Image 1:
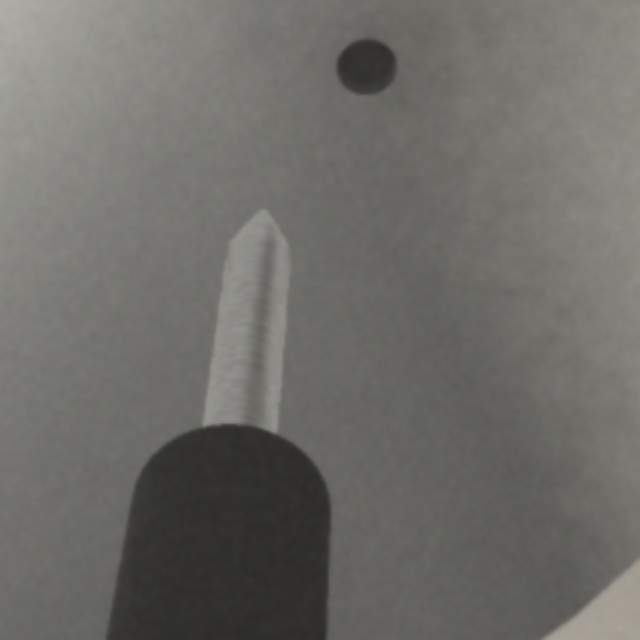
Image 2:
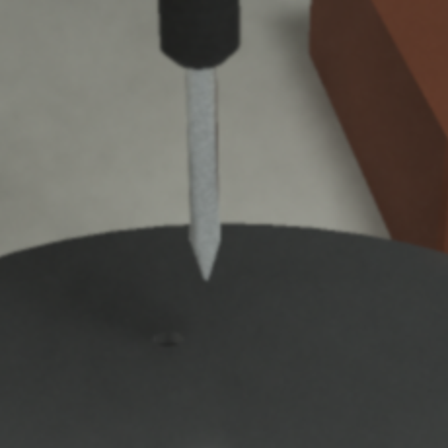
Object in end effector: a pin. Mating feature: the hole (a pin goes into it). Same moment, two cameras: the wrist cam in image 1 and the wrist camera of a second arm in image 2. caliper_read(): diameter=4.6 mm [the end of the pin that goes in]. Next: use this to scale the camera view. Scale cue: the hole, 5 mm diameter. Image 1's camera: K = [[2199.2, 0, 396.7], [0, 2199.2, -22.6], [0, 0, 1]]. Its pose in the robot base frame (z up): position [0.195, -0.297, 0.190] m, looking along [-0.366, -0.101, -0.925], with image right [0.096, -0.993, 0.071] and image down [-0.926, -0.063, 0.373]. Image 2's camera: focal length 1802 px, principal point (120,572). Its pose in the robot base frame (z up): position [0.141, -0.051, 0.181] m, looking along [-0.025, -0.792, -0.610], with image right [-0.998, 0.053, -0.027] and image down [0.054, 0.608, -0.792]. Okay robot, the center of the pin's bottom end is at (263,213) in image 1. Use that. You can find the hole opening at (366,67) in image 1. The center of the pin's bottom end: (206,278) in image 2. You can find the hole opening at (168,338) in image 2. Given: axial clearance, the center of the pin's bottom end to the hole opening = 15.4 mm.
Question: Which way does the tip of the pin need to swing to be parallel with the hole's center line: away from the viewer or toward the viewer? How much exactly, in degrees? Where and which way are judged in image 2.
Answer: Toward, 4°
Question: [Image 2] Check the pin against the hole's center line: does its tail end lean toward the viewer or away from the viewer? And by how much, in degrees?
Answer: Toward, 4°
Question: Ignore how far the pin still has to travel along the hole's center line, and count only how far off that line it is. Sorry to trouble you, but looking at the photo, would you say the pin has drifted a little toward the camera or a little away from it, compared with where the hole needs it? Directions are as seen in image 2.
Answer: toward
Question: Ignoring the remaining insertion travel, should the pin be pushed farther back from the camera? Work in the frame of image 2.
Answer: Yes.
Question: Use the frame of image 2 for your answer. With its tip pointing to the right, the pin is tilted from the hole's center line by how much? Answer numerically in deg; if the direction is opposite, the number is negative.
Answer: 1
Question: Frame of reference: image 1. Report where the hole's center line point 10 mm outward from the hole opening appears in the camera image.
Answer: (374,120)
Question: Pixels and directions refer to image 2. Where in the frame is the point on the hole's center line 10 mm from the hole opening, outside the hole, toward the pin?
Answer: (167,285)
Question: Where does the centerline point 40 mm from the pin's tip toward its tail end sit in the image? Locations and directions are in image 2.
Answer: (199,39)
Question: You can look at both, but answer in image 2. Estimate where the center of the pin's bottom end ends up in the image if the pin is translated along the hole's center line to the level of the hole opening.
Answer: (206,362)
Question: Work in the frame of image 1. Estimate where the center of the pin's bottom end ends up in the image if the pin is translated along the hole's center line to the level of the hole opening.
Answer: (260,123)
